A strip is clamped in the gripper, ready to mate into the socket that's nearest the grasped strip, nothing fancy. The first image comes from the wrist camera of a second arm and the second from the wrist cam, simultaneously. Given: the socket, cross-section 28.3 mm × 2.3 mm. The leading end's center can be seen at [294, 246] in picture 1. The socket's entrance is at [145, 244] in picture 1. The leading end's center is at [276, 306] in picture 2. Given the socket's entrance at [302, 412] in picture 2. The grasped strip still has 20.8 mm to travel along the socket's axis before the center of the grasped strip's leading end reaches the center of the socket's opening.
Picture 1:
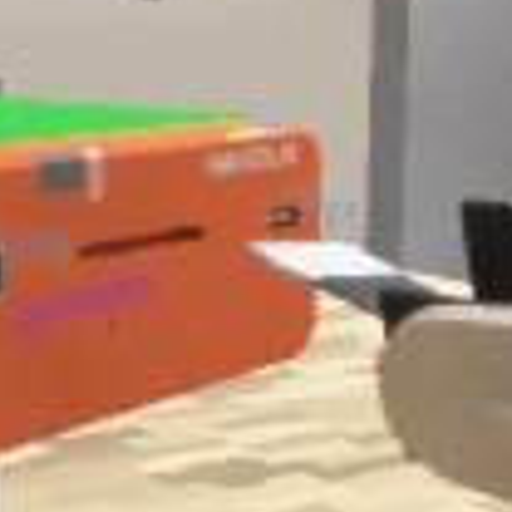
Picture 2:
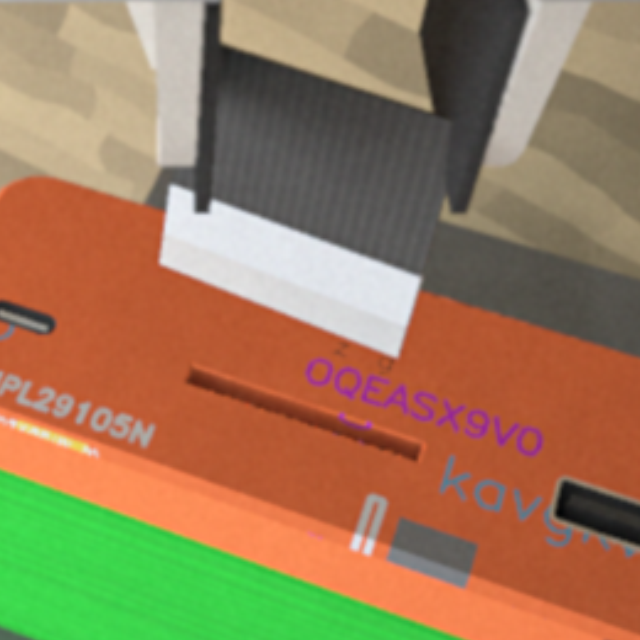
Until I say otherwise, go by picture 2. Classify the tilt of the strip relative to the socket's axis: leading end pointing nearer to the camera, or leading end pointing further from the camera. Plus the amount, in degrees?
nearer, 18°
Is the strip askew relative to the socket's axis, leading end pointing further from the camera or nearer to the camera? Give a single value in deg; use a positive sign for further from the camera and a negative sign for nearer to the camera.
-18
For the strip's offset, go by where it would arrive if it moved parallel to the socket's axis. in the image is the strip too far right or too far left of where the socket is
too far left
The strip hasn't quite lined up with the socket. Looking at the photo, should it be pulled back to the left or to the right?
It should be pulled back to the right.
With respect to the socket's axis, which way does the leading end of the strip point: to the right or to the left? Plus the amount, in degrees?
left, 3°
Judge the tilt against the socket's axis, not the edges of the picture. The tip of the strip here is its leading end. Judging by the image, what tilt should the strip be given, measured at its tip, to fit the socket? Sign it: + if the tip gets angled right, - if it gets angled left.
3°
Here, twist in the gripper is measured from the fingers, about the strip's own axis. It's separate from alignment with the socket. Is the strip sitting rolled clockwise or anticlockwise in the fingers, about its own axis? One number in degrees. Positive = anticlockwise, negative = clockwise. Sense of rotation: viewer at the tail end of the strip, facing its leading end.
-28
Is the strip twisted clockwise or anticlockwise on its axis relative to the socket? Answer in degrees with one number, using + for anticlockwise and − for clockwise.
-7
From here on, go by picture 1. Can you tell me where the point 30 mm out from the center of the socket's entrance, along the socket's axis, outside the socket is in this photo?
[338, 269]
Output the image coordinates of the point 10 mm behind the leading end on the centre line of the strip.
[358, 278]
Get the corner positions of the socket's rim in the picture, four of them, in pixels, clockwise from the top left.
[81, 247], [204, 224], [203, 241], [81, 265]
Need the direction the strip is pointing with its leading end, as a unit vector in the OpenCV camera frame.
[-0.76, -0.37, 0.53]
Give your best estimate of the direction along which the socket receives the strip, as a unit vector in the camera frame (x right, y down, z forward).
[-0.80, -0.06, 0.59]
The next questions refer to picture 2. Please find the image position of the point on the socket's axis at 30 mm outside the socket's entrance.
[332, 256]
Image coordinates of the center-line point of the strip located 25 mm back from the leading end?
[321, 93]
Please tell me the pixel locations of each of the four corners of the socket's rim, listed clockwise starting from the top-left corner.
[193, 366], [423, 443], [418, 460], [186, 381]
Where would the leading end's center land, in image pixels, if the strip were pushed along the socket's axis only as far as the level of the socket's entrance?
[262, 409]
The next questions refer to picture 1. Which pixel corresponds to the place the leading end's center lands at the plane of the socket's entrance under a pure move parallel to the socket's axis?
[165, 230]
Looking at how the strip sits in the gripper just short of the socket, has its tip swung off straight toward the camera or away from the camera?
Its tip has swung 4° toward the camera.
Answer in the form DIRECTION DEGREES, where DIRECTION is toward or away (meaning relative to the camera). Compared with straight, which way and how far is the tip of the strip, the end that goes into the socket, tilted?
toward 4
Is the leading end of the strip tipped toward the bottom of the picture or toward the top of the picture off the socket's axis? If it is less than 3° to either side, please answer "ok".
up
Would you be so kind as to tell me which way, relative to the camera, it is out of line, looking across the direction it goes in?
Away from the camera
